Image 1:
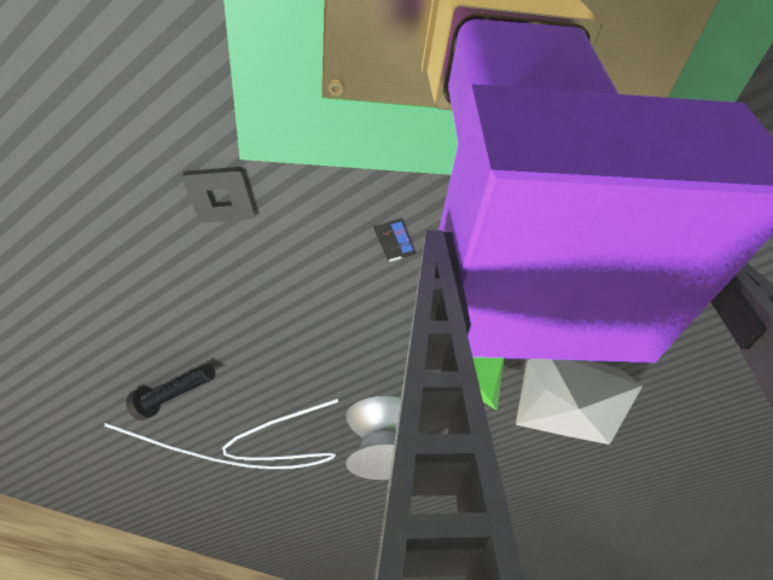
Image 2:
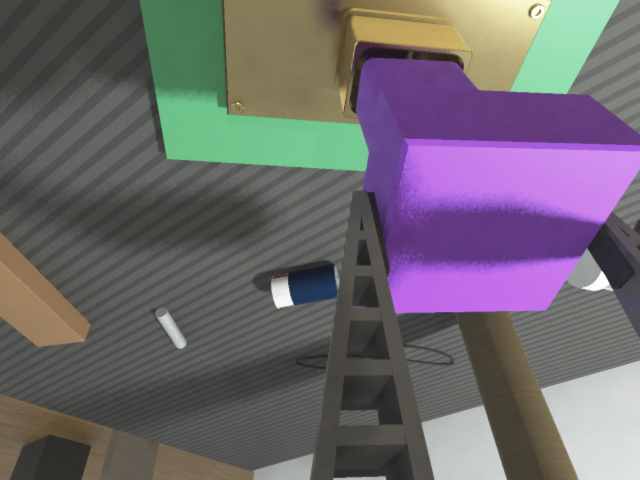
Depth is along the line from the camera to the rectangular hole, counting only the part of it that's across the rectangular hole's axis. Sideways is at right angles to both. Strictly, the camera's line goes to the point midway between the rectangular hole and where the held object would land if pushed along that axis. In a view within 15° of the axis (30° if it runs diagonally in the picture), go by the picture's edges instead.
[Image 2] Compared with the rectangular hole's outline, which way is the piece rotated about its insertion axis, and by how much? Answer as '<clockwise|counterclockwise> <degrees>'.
counterclockwise 2.0
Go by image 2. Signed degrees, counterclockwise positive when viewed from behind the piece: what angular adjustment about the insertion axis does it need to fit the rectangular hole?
-2.0
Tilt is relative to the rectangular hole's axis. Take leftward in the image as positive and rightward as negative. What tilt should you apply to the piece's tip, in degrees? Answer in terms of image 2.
-3.6°
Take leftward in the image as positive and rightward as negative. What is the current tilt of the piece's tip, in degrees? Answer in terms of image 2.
3.6°
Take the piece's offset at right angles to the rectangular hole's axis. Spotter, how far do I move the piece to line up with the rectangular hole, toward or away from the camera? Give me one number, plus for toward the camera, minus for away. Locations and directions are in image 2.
+1.6 mm
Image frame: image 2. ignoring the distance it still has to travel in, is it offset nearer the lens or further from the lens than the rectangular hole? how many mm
further from the lens, 1.6 mm
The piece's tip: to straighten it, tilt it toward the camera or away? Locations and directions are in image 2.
Toward, by 3.4°.
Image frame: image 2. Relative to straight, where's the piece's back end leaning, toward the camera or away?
It's leaning toward the camera.
